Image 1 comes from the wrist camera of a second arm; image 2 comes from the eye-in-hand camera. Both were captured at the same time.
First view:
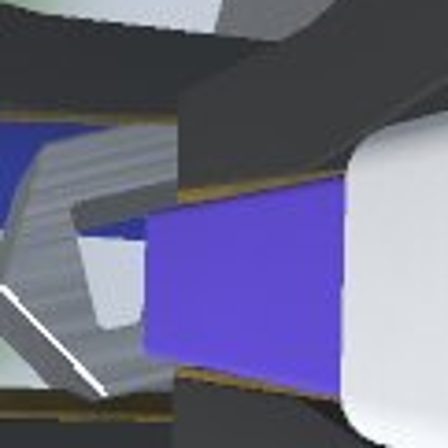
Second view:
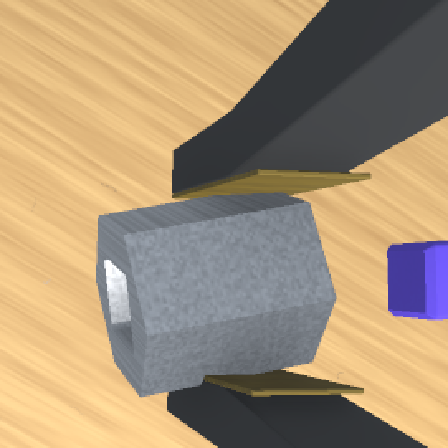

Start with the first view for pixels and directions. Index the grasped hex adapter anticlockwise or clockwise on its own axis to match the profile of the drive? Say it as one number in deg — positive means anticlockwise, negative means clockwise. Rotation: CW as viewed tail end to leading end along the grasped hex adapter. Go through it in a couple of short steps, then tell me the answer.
Across its leading end, its midline runs from x=116, y=125 to x=180, y=379
Matched to the drive, that would run from x=148, y=121 to x=148, y=383
So it's rolled about 14° clockwise
So: 14
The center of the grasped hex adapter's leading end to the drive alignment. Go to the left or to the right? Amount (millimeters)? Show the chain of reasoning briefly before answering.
Leading end at x=148, y=252, drive at x=214, y=283
Gap along the axis ≈ 21.7 mm
Pushed straight on, it lands at x=196, y=248
Its miss has a component of 18.7 px to the left
Scale that way ≈ 11.4 px/mm
Offset = 18.7 / 11.4 = 1.6 mm
So: 1.6 mm right
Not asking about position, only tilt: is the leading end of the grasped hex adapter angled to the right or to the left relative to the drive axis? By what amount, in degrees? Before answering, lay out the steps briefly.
Leading end at x=148, y=252
20 mm back along its center line: x=118, y=274
If it were straight, that would be at x=113, y=254
The difference has a component of 4.5 px to the right
At about 9.04 px/mm, that's 4.5 / 9.04 = 0.5 mm
Its tail end leans asin(0.5 / 20) = 1° that way, so its leading end points to the left
So: 1° left
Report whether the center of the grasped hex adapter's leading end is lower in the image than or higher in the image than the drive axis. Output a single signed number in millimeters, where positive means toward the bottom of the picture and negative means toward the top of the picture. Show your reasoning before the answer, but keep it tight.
Leading end at x=148, y=252, drive at x=214, y=283
Gap along the axis ≈ 21.7 mm
Pushed straight on, it lands at x=196, y=248
Its miss has a component of 35.5 px toward the top of the picture
Scale that way ≈ 11.45 px/mm
Offset = 35.5 / 11.45 = 3.1 mm
So: -3.1
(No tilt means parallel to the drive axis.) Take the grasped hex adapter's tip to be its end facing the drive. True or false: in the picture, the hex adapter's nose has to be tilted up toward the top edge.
False
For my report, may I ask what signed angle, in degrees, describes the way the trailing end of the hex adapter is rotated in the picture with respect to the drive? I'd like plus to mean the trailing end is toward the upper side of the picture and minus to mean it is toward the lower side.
-6°
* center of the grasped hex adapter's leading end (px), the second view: x=289, y=272
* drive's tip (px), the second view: x=405, y=281
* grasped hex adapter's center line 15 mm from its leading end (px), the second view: x=202, y=288
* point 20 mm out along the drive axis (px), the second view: x=295, y=290
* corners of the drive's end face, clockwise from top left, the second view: x=386, y=250, x=424, y=249, x=426, y=314, x=388, y=310
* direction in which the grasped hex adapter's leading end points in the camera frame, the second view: [0.98, -0.18, 0.12]
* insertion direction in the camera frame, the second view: [0.99, -0.08, 0.15]
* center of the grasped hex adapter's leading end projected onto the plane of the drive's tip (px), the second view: x=411, y=263
